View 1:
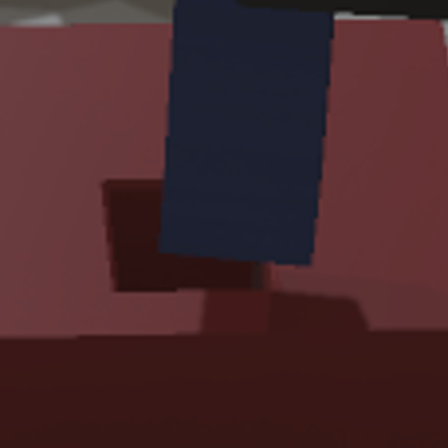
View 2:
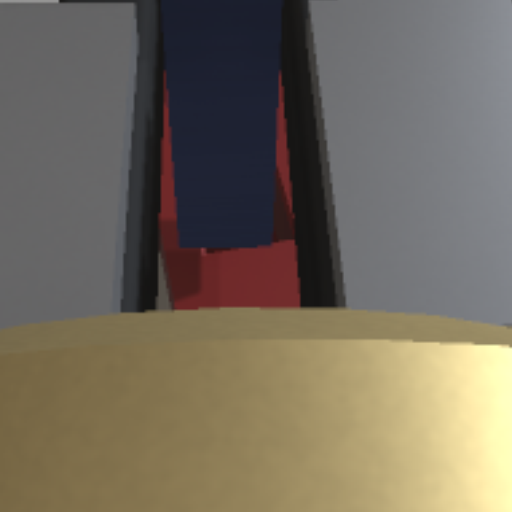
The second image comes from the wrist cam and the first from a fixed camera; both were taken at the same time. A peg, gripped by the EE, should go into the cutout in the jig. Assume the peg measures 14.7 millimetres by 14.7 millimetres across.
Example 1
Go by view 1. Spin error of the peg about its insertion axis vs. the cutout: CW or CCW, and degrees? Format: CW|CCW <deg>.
CW 10
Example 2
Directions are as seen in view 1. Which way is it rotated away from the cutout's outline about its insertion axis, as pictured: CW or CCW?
CW
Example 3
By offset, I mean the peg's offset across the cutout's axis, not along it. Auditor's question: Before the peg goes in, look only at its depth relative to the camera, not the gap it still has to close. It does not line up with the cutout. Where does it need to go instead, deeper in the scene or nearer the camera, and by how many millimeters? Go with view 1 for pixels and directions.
Deeper in the scene, 3.1 mm
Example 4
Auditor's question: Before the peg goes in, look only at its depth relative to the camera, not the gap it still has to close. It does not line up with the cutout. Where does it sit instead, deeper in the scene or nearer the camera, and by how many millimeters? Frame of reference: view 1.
Nearer the camera, 3.1 mm
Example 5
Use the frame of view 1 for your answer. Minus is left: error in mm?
4.9 mm
